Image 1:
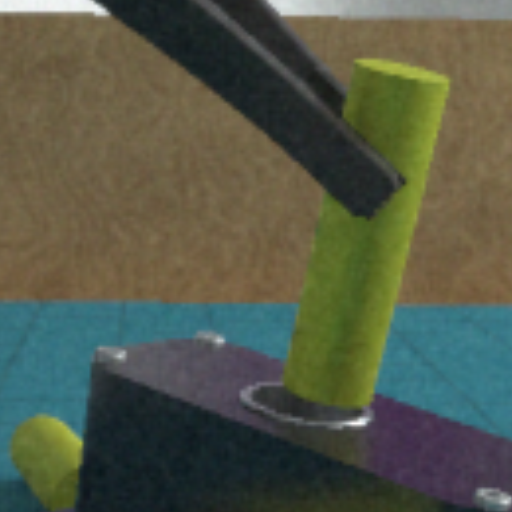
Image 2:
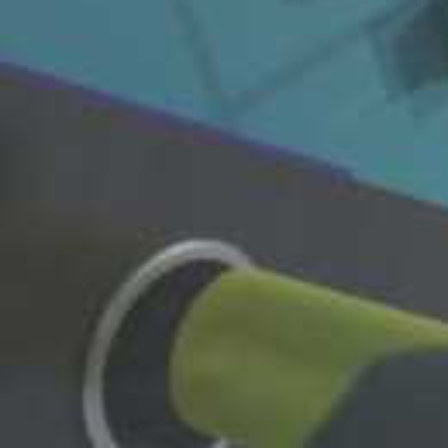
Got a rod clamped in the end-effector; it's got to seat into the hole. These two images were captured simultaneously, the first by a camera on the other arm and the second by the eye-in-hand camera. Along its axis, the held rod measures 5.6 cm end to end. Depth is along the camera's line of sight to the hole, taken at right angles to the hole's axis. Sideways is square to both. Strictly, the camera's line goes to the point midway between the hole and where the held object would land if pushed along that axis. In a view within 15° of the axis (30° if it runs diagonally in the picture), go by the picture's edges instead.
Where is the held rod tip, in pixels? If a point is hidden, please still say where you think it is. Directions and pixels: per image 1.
(326, 389)

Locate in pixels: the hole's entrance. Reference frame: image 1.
(306, 402)

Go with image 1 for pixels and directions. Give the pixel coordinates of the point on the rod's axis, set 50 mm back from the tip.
(394, 104)

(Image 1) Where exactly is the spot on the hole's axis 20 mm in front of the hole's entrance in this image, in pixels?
(323, 289)

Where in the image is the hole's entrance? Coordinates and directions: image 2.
(187, 362)

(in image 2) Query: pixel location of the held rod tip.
(229, 349)

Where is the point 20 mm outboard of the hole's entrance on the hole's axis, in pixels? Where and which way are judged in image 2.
(343, 418)

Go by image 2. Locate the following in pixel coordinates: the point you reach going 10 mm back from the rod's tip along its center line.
(312, 376)

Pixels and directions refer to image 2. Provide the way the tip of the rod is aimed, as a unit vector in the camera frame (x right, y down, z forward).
[-0.86, -0.15, 0.49]

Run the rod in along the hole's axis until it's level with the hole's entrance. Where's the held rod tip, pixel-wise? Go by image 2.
(210, 343)

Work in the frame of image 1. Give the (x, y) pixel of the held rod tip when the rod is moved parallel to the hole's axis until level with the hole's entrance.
(324, 404)

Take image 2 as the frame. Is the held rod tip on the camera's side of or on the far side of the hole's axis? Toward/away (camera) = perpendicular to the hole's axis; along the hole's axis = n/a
far side

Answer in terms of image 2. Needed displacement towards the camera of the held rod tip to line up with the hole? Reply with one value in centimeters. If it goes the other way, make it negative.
0.19

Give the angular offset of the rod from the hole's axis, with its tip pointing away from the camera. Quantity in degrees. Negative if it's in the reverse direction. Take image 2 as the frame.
-5

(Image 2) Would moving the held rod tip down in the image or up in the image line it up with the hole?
down

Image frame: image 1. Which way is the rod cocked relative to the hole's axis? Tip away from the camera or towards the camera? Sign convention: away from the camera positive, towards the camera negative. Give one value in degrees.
3

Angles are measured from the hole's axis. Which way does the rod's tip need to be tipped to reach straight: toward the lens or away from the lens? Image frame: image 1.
Toward the lens, by 3°.
